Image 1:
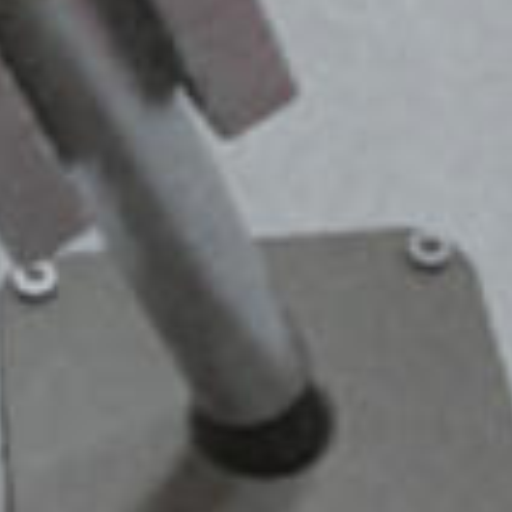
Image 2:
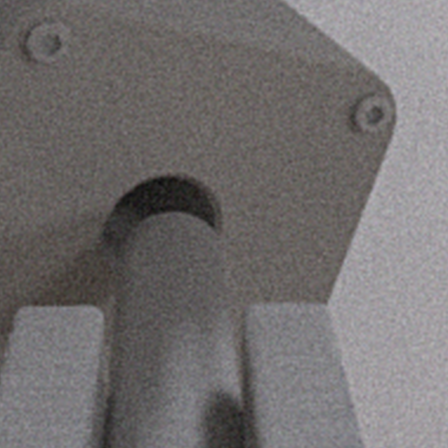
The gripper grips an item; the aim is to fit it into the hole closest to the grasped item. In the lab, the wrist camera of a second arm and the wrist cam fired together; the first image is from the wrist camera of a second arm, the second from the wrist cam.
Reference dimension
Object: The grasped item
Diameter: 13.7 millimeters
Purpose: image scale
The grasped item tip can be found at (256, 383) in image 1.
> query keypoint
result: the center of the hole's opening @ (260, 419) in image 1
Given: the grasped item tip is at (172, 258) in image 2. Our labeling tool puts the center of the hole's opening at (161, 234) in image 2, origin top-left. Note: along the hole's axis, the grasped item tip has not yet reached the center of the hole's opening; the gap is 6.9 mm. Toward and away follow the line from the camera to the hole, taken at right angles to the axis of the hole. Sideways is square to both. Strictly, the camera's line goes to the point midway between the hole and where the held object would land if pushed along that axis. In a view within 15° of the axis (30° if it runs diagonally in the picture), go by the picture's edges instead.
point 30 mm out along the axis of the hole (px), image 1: (279, 243)
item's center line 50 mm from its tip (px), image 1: (93, 83)
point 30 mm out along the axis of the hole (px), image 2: (247, 350)
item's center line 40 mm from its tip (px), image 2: (173, 395)
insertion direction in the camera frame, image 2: [-0.37, -0.33, 0.87]
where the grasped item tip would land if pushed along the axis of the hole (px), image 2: (154, 233)
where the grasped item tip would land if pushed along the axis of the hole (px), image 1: (252, 420)
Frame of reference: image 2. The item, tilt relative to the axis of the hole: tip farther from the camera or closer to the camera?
farther
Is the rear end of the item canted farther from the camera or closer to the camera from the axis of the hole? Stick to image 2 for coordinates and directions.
closer
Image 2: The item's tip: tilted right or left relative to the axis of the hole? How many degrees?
right, 12°
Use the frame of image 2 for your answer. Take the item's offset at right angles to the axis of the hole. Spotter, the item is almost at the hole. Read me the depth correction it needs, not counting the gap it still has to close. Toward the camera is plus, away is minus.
-0.7 mm
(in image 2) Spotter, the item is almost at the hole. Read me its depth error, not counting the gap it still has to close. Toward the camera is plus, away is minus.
+0.7 mm
